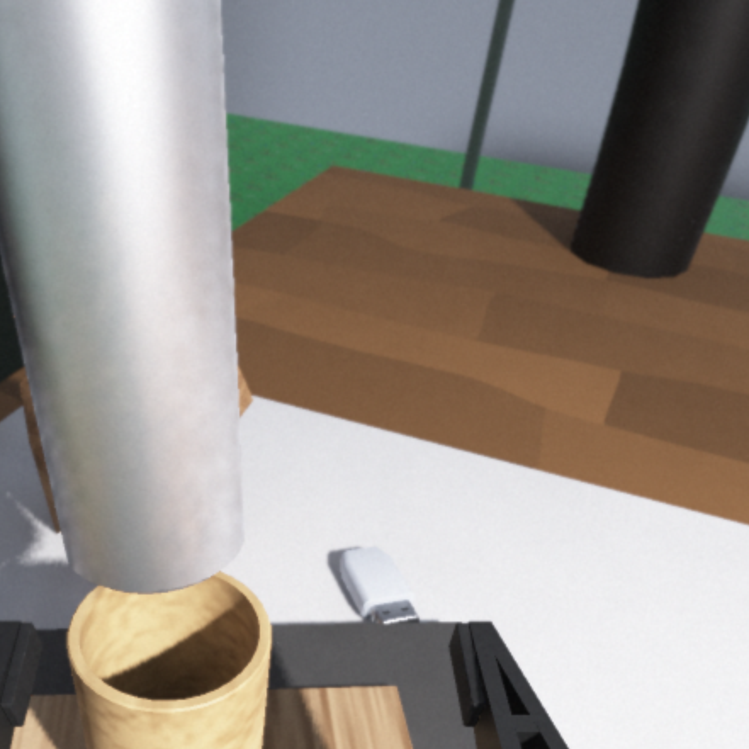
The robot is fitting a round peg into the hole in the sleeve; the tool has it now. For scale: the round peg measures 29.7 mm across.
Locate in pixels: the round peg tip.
(157, 548)

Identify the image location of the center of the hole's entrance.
(170, 628)

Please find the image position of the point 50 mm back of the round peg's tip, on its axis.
(115, 225)

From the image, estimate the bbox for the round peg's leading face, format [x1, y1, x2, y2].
[79, 509, 232, 594]

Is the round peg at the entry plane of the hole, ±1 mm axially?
no

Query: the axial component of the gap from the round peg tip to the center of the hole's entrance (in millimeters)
21.2 mm

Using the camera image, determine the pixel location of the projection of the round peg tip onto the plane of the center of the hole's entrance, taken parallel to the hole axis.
(162, 633)

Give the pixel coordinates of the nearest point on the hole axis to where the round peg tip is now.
(166, 543)

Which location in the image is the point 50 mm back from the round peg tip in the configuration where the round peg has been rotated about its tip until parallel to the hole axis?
(138, 239)

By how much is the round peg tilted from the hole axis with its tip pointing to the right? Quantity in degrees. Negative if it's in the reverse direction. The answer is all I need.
3

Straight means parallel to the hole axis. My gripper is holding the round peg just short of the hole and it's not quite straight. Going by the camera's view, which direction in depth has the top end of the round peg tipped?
Away from the camera

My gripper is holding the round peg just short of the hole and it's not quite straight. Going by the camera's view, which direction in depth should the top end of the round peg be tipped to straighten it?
Toward the camera

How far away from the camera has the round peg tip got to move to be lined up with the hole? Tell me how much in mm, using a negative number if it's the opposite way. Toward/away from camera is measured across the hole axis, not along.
1.1

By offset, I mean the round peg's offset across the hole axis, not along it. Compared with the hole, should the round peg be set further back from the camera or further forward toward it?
Further back

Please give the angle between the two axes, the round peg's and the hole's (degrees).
8°
